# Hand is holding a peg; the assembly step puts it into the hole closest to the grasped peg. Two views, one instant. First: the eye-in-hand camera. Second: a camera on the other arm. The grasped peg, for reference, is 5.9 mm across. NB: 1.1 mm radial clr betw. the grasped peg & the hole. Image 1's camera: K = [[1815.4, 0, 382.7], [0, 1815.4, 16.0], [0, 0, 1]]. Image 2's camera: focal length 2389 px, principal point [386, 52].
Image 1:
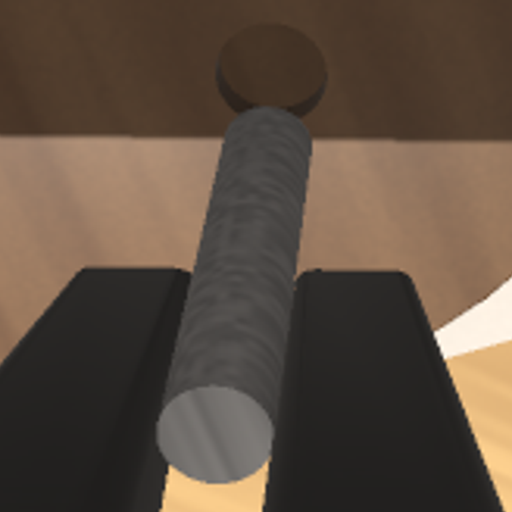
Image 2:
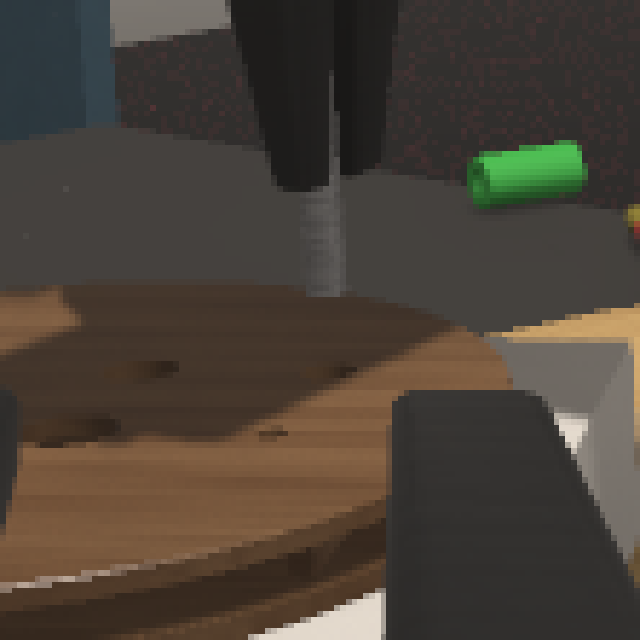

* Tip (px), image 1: [267, 146]
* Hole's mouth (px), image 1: [271, 74]
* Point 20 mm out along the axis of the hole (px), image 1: [246, 210]
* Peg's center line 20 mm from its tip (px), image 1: [238, 308]
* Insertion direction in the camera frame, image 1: [0.02, -0.39, 0.92]
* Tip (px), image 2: [326, 292]
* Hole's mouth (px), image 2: [328, 371]
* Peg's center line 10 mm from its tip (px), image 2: [321, 221]
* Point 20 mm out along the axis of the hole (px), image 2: [318, 230]
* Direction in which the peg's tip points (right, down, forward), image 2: [0.06, 0.99, 0.15]
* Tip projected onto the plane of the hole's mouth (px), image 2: [331, 370]
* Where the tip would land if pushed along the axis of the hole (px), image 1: [279, 76]
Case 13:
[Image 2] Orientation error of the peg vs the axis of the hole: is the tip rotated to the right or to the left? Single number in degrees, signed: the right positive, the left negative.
0
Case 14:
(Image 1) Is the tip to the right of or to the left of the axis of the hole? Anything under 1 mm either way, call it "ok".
ok
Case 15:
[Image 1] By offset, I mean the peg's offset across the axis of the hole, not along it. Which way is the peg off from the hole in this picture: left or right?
right
